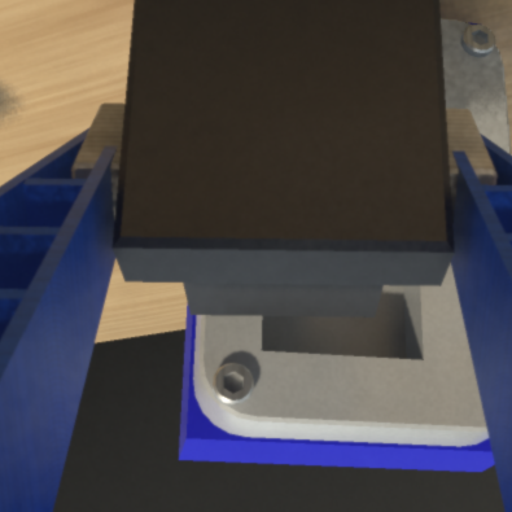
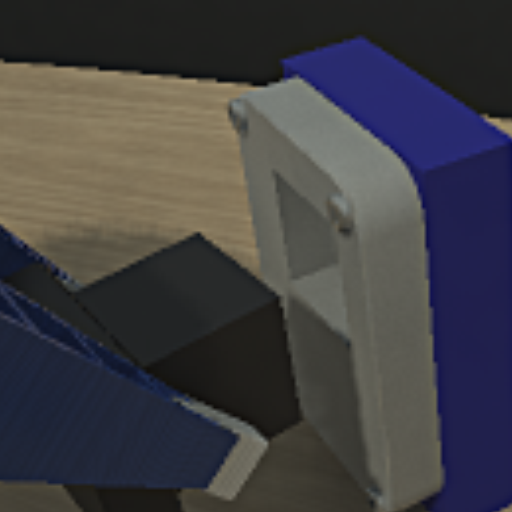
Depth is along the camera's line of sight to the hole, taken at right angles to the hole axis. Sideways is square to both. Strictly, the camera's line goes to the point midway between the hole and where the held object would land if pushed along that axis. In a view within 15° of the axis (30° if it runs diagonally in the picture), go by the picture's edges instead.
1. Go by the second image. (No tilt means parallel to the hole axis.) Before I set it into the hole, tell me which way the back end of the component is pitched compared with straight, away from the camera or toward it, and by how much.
Toward the camera by 7°
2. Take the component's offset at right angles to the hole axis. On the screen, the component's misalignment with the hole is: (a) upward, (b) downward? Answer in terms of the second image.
(b) downward
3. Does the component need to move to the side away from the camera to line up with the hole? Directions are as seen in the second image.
Yes
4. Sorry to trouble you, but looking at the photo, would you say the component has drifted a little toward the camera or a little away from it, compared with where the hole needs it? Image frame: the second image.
toward
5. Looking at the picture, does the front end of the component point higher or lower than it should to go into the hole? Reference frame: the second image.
higher
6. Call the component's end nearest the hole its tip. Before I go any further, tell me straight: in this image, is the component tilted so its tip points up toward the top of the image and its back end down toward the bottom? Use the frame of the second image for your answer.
Yes
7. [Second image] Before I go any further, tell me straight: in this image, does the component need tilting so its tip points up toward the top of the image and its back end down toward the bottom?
No
